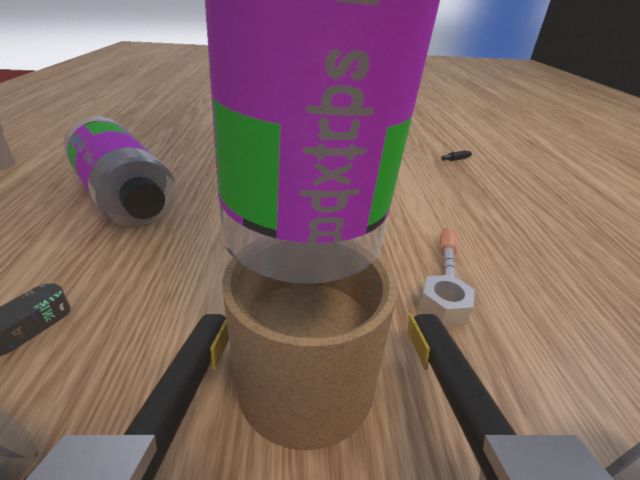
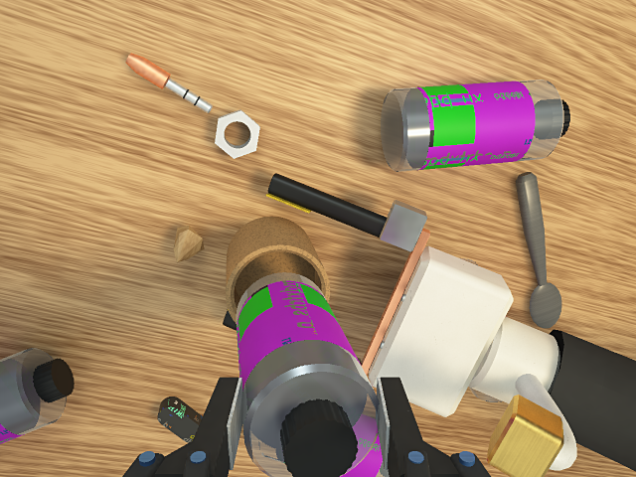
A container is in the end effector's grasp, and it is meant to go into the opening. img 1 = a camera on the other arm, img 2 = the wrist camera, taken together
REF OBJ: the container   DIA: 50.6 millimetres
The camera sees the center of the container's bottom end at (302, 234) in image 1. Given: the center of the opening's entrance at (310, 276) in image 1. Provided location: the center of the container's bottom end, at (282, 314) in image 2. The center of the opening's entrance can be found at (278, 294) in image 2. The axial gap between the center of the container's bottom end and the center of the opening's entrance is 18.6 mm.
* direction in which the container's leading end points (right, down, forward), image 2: [-0.19, -0.26, 0.95]
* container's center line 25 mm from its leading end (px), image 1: (308, 162)
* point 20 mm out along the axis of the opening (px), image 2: (282, 309)
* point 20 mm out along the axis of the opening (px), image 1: (312, 229)
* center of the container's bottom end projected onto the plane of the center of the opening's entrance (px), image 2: (279, 300)
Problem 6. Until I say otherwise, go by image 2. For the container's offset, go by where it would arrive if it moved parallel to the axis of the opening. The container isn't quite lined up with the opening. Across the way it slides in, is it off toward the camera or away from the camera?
away
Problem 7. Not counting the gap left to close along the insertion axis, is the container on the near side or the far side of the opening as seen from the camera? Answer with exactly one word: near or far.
far
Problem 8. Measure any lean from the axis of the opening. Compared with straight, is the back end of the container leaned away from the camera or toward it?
Toward the camera
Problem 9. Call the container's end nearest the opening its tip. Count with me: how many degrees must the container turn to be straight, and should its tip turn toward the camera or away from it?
2 degrees, toward the camera.
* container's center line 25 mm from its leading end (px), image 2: (287, 334)
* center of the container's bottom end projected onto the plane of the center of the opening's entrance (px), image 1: (301, 278)
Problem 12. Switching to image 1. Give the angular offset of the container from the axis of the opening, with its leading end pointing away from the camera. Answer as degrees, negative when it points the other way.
0
